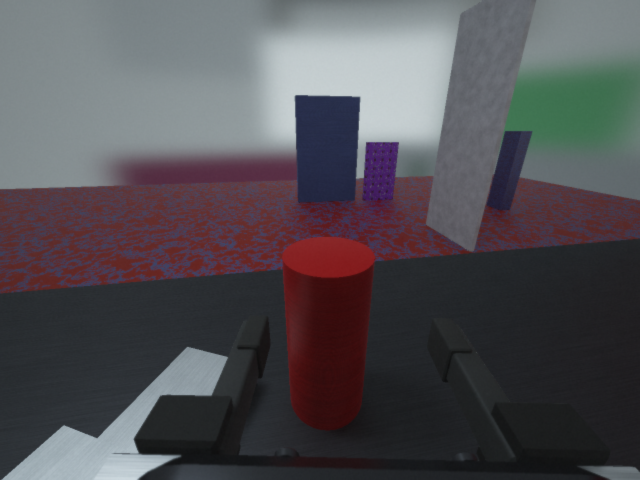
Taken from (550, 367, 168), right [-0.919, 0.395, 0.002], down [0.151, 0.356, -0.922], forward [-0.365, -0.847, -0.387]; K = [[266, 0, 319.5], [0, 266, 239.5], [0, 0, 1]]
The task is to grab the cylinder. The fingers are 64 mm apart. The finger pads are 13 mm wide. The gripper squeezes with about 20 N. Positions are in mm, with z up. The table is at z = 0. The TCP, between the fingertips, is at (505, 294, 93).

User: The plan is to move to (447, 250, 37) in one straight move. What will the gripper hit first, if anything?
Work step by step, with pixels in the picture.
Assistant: Path of the gripper's tip: (348, 331) to (387, 331)
Height above the table: 93 mm to 37 mm
After 33 mm, a finger hits the cylinder at (304, 340).
Answer: The cylinder
